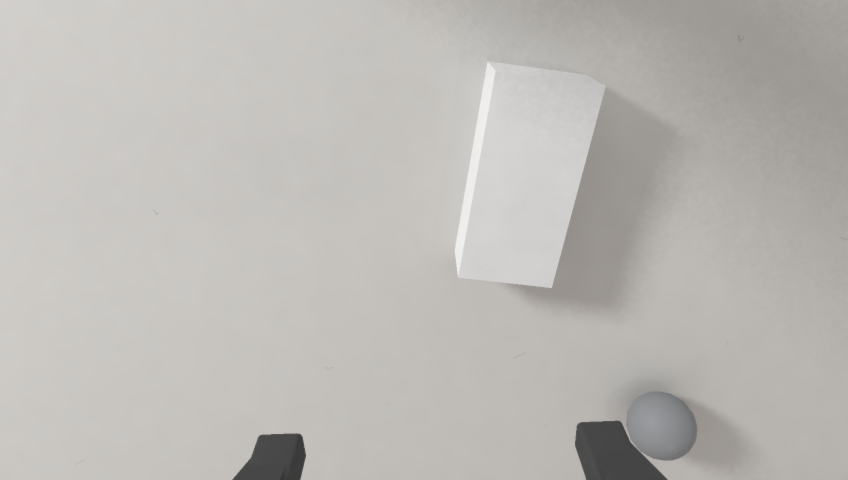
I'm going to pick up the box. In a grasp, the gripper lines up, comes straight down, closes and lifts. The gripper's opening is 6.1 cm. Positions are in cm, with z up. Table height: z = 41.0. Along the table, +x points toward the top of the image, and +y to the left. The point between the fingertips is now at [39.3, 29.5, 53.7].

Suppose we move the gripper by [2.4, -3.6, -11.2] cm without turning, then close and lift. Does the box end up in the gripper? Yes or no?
Yes

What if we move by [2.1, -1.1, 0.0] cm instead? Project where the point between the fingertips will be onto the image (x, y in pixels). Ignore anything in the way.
[493, 362]
